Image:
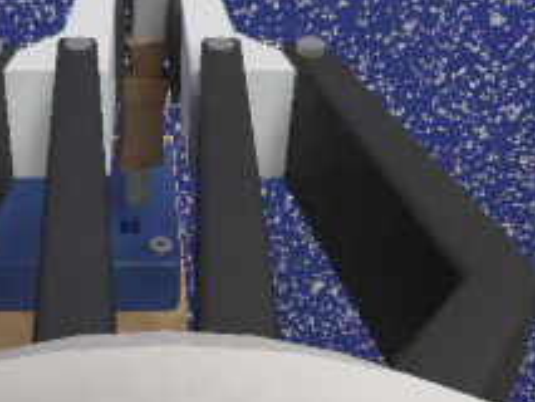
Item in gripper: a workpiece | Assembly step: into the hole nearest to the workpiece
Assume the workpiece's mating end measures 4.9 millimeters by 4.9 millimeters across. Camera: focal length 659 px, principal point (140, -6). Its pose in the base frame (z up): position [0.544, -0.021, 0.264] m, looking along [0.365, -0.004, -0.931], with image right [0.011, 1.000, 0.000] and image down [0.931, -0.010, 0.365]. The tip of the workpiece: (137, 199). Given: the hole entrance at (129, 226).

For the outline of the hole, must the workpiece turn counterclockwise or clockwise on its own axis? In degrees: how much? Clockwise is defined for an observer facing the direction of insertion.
Can't tell exactly from this view: probably between 27° clockwise and 21° counterclockwise. I'd look again from closer, or from another side.
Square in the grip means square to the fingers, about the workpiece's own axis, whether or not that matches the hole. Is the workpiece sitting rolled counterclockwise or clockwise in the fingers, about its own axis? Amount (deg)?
Unclear from this view: somewhere between 4° clockwise and 44° counterclockwise. I'd look again from closer, or from another side.
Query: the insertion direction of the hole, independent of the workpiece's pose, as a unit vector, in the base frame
[1.00, -0.01, 0.00]
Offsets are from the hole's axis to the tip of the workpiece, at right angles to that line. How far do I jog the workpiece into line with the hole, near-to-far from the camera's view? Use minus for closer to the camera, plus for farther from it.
+6.3 mm
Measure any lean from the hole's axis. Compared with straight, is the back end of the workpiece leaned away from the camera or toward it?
Toward the camera
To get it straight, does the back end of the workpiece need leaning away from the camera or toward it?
Away from the camera
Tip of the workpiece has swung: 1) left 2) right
1
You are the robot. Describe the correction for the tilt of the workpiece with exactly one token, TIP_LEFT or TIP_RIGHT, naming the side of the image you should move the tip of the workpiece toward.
TIP_RIGHT
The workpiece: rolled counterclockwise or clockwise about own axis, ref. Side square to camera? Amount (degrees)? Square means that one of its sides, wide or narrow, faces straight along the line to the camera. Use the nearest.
Can't tell exactly from this view: probably between 19° clockwise and 29° counterclockwise. A closer look or another angle would help.
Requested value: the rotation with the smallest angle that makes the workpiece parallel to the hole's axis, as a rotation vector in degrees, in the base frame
[0, -5, 3]
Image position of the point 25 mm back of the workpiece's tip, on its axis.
(141, 122)
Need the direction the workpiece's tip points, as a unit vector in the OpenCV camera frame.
[-0.04, 0.89, 0.45]
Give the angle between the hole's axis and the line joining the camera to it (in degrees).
49
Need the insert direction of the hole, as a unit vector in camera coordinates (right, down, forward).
[0.00, 0.93, 0.37]
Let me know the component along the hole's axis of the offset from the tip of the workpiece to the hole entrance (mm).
14.1
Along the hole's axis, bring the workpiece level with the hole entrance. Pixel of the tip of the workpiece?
(137, 242)
